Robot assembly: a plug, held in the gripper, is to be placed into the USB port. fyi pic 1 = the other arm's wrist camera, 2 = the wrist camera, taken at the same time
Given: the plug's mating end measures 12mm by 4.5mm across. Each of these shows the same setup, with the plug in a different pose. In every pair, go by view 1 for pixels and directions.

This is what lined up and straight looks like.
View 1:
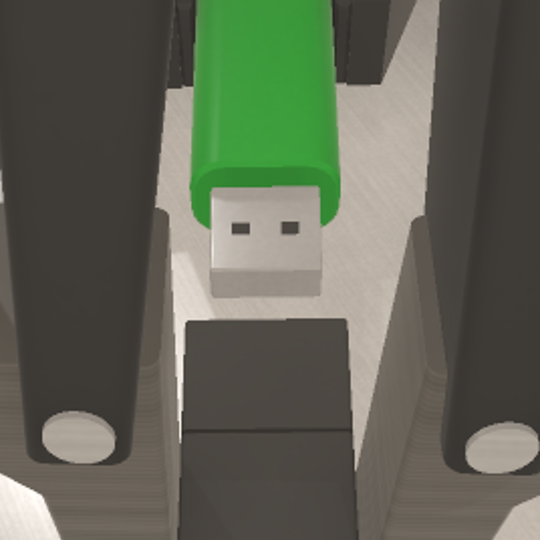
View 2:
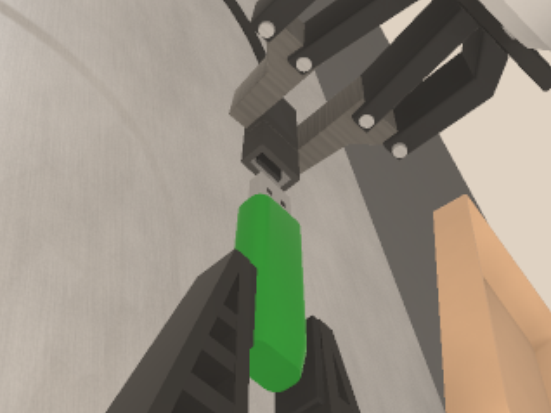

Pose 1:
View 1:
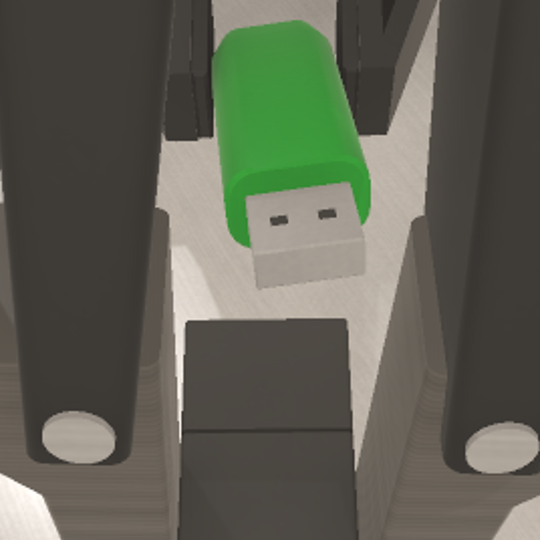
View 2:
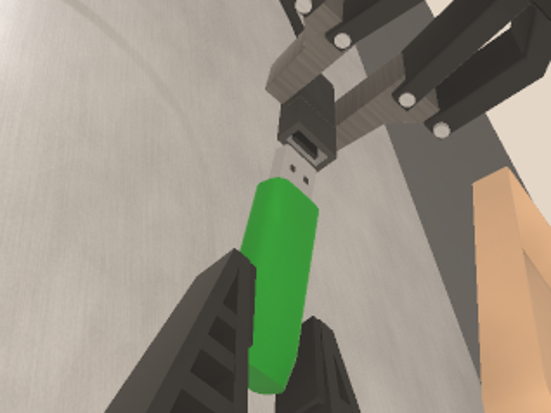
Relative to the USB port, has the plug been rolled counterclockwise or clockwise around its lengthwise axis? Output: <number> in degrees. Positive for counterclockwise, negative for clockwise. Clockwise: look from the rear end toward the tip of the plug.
-4
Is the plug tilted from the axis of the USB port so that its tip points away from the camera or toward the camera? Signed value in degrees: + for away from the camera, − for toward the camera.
-14
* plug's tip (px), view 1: [310, 264]

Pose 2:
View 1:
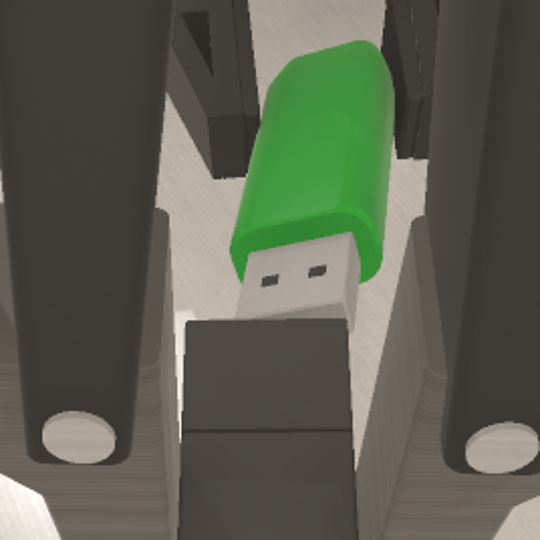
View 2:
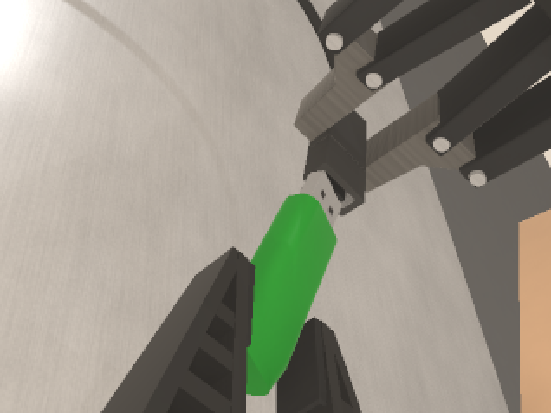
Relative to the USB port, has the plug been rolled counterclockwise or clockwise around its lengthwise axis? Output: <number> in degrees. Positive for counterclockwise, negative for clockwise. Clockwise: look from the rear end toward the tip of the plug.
-18
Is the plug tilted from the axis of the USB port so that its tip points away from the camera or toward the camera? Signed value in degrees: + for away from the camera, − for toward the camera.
-12
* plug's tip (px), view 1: [293, 327]

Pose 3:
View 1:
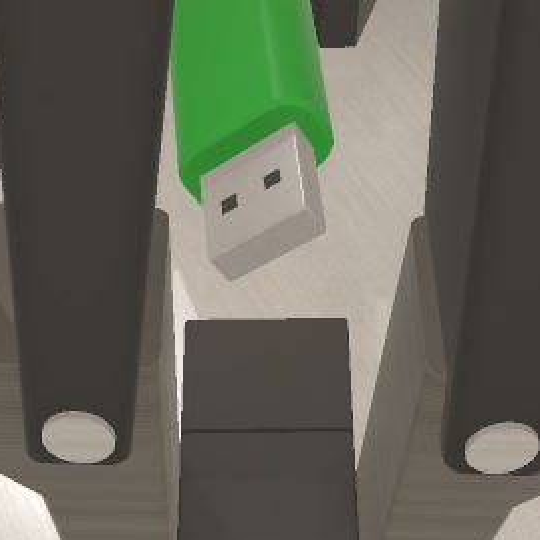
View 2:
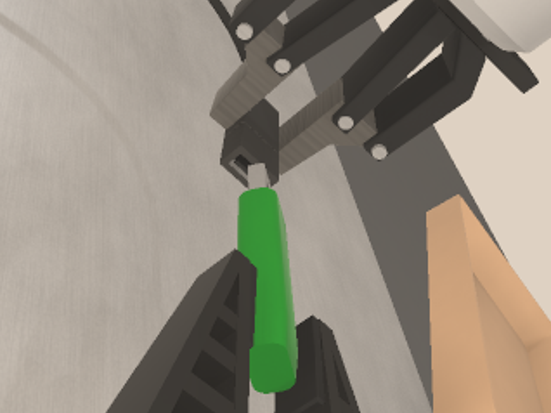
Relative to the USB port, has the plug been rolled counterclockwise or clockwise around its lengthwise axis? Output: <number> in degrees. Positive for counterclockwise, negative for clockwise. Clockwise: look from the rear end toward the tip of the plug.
-31
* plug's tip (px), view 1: [266, 246]

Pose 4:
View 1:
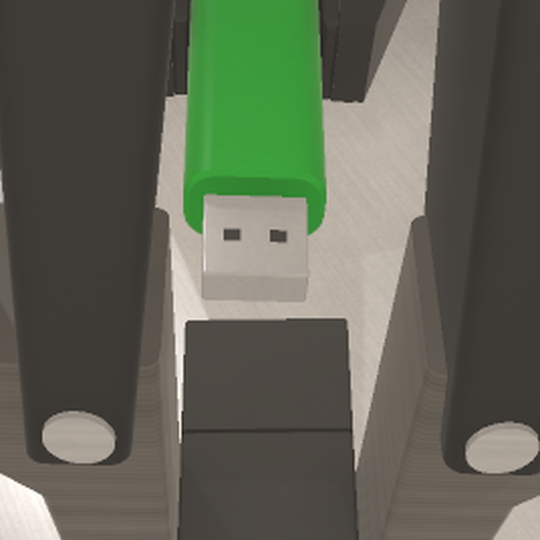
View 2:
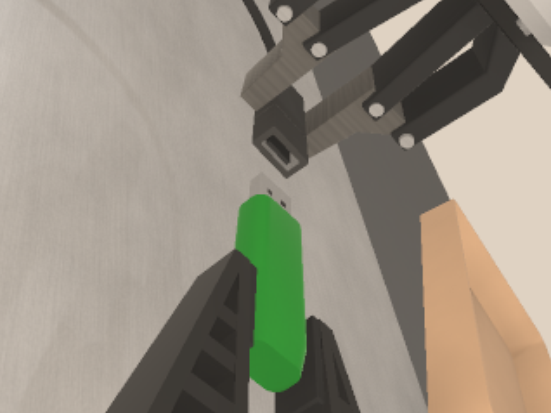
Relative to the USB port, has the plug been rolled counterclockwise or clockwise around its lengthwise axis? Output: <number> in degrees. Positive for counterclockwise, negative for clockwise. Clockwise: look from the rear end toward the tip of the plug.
3
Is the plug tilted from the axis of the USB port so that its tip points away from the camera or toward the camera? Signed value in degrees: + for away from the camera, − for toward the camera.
0
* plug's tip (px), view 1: [254, 288]
